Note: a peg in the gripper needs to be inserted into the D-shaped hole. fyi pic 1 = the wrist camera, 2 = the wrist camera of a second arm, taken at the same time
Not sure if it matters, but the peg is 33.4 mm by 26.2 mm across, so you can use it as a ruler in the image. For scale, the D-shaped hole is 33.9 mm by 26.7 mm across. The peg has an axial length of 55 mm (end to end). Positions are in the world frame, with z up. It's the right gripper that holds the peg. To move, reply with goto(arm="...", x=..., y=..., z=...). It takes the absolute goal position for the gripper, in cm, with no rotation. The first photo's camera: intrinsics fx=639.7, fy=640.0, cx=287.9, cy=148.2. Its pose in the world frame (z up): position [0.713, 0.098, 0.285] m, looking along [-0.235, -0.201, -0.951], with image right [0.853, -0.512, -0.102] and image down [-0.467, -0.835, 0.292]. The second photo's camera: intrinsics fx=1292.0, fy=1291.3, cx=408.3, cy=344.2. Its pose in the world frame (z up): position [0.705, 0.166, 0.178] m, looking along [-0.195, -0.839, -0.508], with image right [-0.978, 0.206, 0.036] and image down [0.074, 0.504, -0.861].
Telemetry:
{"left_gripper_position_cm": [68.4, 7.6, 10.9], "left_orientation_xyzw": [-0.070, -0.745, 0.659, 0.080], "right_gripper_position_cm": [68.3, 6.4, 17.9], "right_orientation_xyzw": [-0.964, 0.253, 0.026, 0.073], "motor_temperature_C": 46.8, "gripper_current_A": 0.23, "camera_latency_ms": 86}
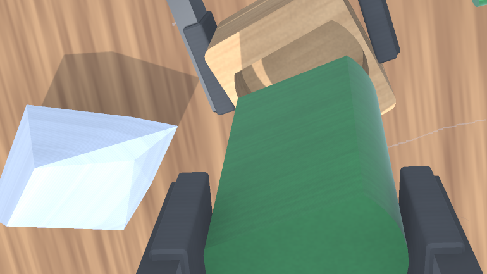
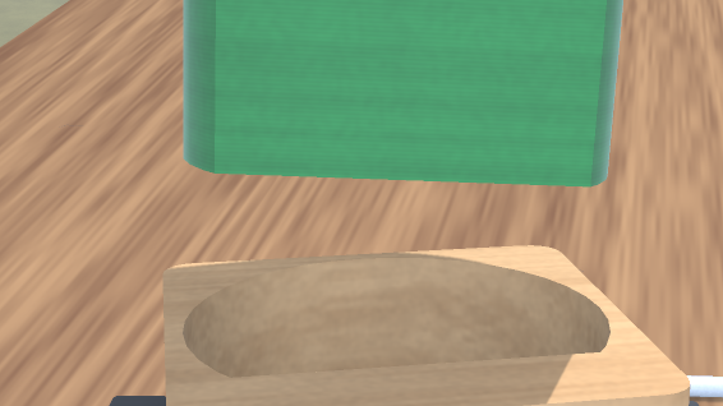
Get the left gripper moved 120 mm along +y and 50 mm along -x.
goto(arm="left", x=63.4, y=19.6, z=10.9)
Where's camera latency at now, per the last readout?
86 ms
